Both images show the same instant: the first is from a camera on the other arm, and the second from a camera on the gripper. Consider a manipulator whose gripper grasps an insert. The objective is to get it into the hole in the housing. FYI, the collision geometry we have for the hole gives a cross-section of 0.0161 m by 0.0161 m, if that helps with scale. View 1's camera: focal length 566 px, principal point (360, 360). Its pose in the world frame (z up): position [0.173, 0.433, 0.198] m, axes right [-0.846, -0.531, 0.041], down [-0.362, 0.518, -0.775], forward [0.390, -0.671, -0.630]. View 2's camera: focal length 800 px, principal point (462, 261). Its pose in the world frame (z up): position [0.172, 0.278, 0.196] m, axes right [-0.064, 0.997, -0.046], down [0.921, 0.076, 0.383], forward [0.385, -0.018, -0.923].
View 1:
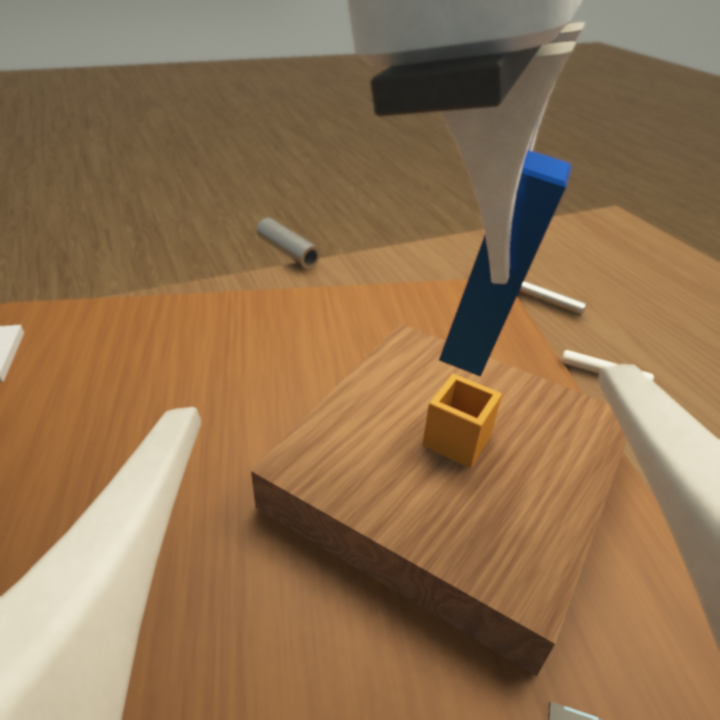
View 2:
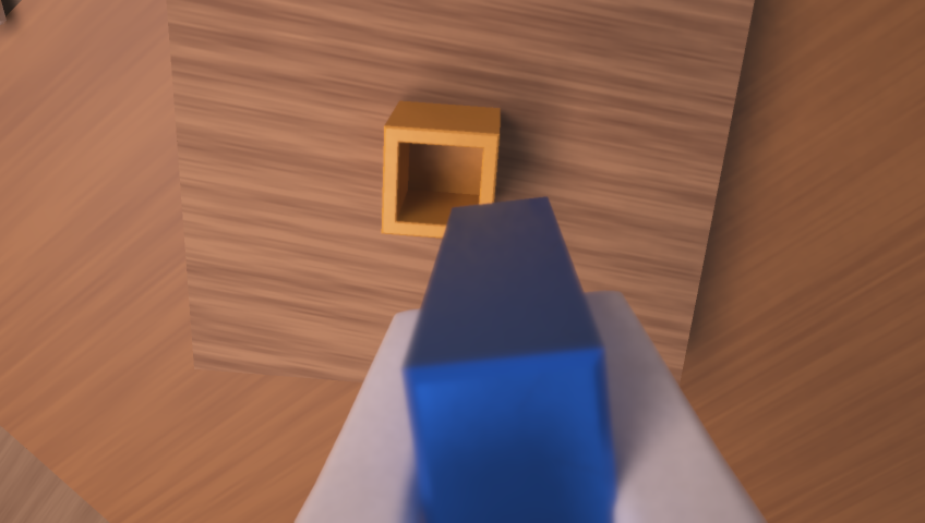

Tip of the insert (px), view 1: (463, 357)
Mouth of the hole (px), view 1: (466, 397)
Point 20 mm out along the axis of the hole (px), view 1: (474, 358)
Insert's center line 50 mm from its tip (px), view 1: (515, 231)
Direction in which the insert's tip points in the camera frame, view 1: [-0.17, 0.72, 0.68]
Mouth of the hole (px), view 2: (438, 185)
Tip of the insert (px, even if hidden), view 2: (505, 247)
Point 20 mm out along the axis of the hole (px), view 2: (430, 220)
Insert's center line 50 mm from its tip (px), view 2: (509, 359)
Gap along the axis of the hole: 28.8 mm
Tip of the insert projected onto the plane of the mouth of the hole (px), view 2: (504, 192)
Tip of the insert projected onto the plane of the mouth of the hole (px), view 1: (451, 416)

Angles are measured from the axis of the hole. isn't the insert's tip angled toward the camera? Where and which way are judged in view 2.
no

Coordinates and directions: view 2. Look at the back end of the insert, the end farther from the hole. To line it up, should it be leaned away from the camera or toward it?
Away

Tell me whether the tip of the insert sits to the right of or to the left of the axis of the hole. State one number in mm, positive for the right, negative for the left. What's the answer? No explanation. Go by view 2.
+12.8

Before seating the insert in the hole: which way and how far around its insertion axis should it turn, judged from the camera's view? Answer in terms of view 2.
clockwise 11°

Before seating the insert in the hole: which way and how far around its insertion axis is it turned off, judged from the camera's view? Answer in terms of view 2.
counterclockwise 11°

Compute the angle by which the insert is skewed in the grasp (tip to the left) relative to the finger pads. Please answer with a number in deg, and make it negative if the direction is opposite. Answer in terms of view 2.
+1

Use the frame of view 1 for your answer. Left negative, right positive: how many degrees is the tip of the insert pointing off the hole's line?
-8°

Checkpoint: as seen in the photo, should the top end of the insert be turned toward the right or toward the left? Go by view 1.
left
